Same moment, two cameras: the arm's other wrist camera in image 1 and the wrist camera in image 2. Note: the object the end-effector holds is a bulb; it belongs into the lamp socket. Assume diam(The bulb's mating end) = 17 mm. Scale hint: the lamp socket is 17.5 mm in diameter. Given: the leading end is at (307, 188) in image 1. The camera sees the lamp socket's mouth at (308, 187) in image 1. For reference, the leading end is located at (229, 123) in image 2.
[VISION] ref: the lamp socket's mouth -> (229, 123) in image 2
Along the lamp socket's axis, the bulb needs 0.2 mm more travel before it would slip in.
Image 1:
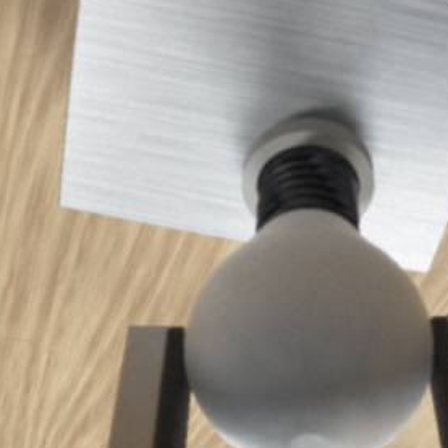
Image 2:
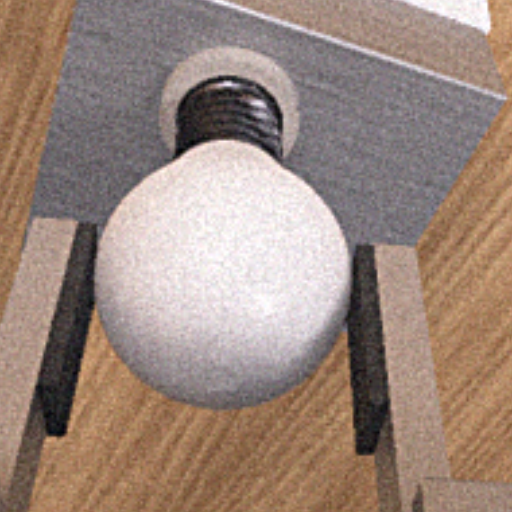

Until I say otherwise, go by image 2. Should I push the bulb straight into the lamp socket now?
Yes. It's lined up and straight, so slide it straight in.
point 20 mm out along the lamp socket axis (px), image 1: (309, 264)
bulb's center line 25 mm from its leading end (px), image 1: (308, 288)
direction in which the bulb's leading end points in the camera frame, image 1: [0.00, -0.52, 0.85]
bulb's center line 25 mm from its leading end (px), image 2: (226, 222)
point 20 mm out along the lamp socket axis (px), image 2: (226, 200)
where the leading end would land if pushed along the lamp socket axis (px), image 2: (229, 123)
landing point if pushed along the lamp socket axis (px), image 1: (307, 188)
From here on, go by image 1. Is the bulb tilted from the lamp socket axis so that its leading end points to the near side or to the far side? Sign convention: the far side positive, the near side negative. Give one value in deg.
0
